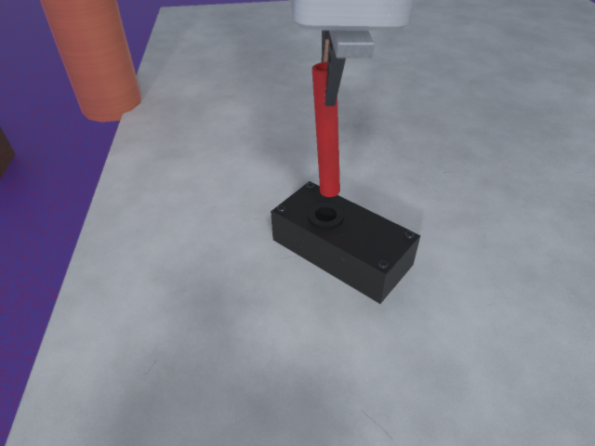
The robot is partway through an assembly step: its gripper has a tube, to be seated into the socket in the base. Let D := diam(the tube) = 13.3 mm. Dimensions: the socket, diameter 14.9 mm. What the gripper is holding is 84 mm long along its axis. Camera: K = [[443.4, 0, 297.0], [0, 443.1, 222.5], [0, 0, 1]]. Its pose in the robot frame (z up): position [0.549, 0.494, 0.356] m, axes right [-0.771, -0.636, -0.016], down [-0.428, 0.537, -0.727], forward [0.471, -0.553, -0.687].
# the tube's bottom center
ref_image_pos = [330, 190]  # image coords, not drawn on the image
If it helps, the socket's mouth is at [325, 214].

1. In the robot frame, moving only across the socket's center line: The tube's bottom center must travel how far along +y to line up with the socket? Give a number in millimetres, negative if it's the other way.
4.4

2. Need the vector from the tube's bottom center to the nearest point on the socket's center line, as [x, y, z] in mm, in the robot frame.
[-0.5, 4.4, 0.0]

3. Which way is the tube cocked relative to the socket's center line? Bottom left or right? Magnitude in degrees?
Right, 4°

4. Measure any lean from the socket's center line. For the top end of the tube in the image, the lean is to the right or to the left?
left

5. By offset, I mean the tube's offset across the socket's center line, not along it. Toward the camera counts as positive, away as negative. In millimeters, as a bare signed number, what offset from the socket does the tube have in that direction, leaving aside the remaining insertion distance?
-3.9

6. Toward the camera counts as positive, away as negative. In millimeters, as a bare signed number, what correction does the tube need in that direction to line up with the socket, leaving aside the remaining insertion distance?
3.9

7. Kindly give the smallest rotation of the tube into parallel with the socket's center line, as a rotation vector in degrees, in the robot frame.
[2, -4, 0]

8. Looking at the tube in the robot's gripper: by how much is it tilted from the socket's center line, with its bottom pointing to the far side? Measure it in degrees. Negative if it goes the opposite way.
-1

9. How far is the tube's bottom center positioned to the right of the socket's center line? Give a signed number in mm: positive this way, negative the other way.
2.1
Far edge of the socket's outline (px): [326, 206]
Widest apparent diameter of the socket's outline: 22 px
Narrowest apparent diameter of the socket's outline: 15 px
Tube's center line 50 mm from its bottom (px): [326, 123]
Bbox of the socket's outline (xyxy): [314, 206, 336, 221]
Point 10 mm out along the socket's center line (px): [326, 203]
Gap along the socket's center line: 17.7 mm
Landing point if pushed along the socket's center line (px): [329, 210]
